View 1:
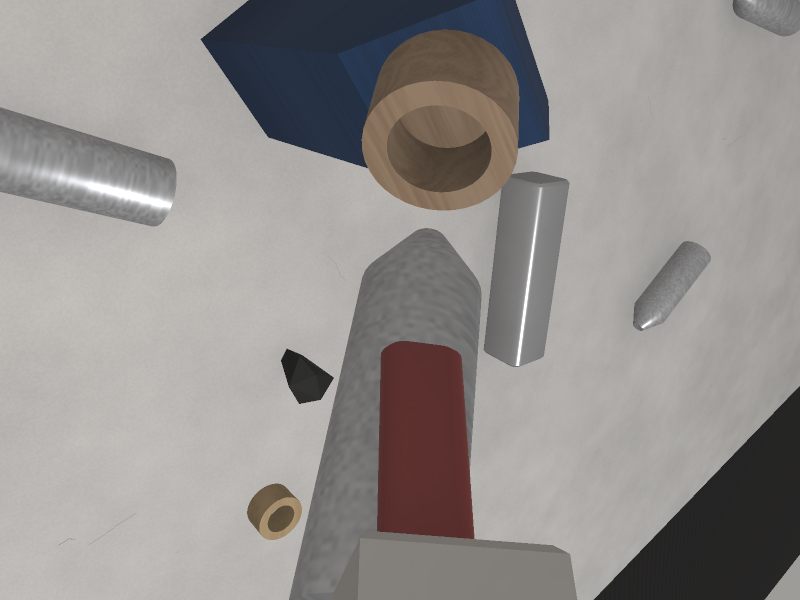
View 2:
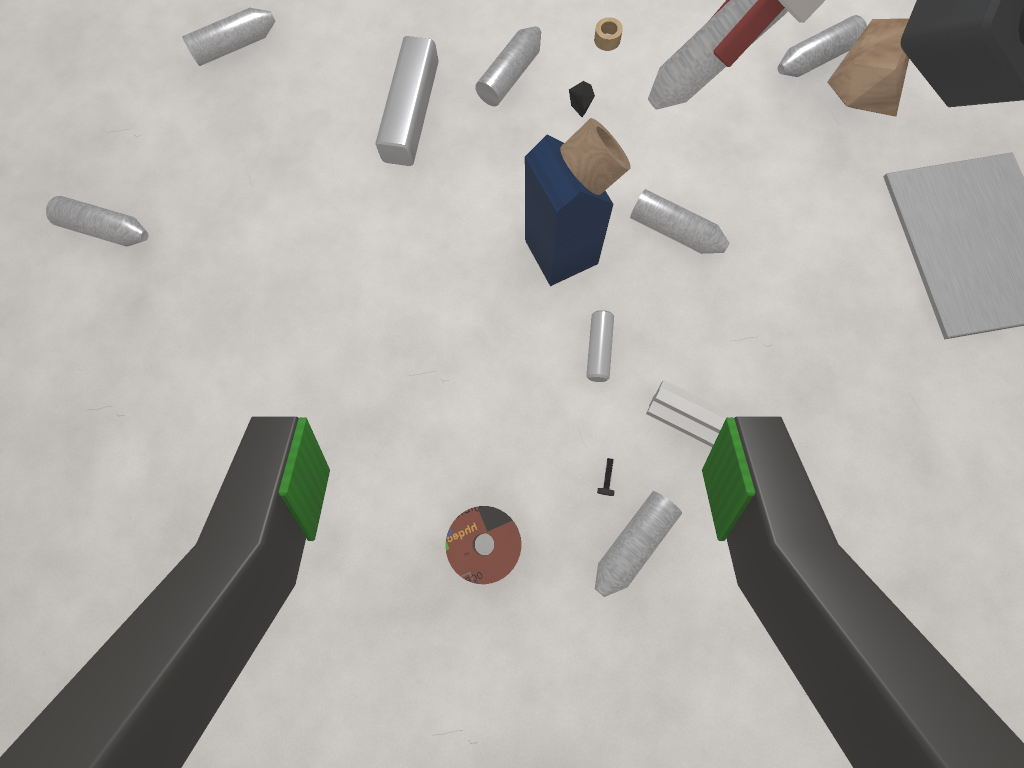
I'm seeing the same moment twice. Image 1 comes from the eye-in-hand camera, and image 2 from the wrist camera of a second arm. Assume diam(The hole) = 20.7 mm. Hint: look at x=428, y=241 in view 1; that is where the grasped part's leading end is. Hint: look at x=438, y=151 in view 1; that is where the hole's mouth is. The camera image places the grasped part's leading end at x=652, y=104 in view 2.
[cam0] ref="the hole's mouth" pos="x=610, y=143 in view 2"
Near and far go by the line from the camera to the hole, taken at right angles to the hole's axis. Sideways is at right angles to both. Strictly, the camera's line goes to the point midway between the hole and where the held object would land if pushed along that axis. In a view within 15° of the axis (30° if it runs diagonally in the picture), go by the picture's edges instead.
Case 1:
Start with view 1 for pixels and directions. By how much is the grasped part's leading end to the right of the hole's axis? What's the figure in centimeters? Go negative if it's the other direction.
0.06
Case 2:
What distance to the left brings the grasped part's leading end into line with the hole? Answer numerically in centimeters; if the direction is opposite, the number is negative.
0.06
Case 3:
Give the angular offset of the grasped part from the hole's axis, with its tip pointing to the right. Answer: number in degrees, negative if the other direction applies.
0
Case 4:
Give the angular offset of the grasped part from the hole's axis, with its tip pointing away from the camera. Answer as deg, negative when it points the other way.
0
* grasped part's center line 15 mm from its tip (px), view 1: x=418, y=308
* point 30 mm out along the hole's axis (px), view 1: x=422, y=259
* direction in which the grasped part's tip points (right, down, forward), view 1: [0.13, -0.75, 0.65]
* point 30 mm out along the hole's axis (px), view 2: x=660, y=97
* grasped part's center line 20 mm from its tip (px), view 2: x=688, y=70
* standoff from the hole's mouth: 2.55 cm
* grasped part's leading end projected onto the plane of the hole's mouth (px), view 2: x=609, y=143
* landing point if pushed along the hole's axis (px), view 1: x=441, y=152
